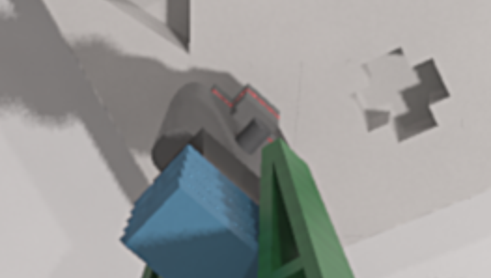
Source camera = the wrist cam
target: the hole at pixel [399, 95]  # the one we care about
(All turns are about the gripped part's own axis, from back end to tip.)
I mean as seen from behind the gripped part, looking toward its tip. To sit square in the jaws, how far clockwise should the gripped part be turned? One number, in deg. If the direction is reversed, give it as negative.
+11

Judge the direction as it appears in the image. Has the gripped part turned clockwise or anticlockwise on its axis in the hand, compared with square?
Anticlockwise

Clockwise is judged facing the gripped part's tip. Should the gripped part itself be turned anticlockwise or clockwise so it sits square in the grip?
Anticlockwise
